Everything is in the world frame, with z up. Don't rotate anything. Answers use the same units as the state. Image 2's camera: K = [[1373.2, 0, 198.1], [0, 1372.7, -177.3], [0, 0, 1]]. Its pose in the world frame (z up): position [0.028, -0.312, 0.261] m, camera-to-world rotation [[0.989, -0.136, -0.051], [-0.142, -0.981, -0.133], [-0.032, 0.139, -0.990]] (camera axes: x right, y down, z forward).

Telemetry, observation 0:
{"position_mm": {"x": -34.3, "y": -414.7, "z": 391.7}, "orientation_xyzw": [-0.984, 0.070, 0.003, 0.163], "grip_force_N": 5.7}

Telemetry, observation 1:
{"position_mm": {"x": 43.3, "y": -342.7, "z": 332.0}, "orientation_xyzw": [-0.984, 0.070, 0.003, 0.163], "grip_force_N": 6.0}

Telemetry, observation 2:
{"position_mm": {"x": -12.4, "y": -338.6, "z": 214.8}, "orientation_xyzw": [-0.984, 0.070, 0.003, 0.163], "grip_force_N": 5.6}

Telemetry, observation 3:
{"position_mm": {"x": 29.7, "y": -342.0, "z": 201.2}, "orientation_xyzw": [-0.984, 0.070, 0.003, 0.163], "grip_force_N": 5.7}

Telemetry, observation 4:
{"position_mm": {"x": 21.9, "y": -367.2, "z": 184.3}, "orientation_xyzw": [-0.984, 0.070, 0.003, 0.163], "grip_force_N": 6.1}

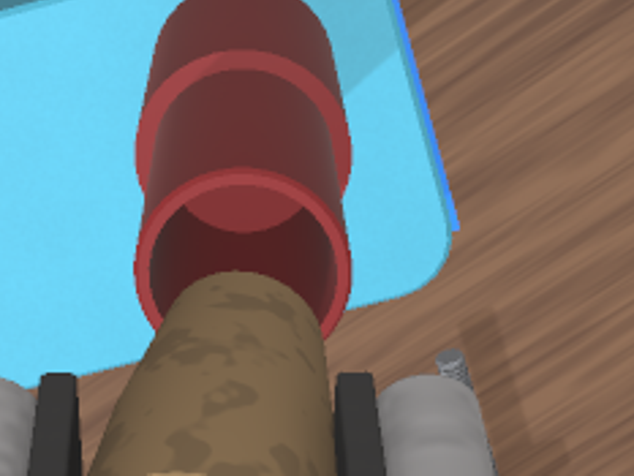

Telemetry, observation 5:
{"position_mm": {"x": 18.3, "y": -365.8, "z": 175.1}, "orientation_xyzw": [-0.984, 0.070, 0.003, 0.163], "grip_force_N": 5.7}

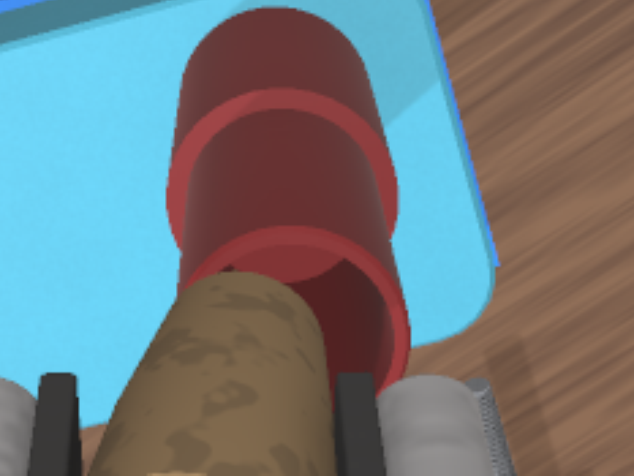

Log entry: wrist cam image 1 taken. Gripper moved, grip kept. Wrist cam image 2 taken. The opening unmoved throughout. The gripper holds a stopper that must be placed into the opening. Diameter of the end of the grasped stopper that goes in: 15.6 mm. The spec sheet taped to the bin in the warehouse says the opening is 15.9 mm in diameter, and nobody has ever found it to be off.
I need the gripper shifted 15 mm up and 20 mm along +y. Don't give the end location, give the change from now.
{"x": 0.0, "y": 20.0, "z": 15.0}
